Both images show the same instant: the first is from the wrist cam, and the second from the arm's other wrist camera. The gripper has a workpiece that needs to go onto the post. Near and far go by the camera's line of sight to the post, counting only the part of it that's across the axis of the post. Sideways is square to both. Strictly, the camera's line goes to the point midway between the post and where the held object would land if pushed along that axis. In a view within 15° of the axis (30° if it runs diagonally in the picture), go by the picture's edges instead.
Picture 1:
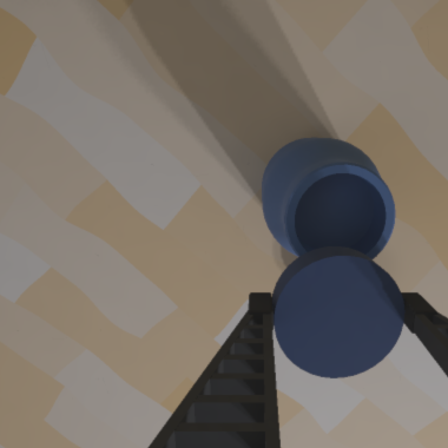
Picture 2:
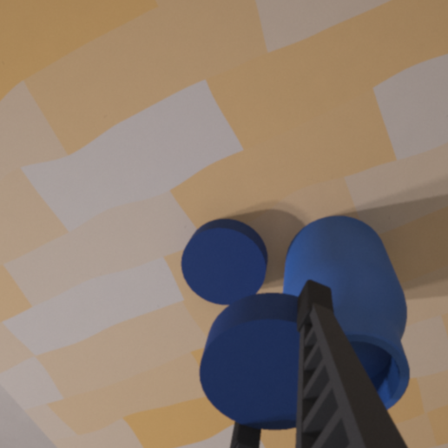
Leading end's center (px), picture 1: (330, 304)
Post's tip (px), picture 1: (340, 220)
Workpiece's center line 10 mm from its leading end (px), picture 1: (336, 313)
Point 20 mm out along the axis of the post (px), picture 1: (350, 231)
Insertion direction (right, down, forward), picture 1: [0.00, -0.33, 0.94]
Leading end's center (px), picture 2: (273, 349)
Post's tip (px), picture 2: (353, 379)
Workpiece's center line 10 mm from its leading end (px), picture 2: (272, 367)
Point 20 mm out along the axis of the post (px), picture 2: (358, 417)
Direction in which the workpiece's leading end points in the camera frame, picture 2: [0.04, -0.50, 0.86]
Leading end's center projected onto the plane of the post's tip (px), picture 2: (274, 343)
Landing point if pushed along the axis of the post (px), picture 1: (329, 301)
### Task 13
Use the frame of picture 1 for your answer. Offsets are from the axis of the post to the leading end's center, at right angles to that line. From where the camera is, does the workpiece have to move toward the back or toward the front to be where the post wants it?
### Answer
front
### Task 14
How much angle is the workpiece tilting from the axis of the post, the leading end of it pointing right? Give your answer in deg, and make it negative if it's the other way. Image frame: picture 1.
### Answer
-3.0
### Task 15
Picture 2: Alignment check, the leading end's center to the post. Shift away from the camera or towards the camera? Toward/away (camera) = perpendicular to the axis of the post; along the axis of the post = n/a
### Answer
Away
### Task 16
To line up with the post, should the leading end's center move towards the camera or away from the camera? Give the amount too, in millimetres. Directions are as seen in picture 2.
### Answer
17.4 mm away
